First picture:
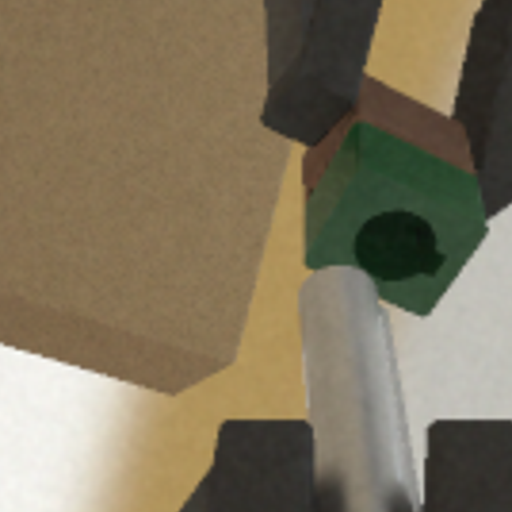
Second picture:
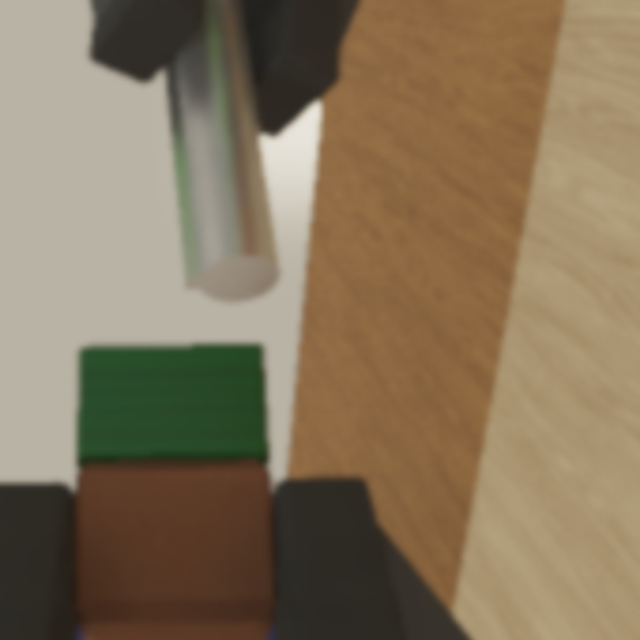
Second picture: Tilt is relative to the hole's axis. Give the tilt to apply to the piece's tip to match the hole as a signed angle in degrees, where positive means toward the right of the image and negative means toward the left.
-4°
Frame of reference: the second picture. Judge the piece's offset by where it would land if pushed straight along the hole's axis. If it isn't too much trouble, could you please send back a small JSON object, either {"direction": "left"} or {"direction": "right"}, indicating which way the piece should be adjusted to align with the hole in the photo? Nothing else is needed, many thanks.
{"direction": "left"}
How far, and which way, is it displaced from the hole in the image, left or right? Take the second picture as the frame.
6.6 mm right
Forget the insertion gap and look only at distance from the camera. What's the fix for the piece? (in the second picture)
Move it toward the camera.
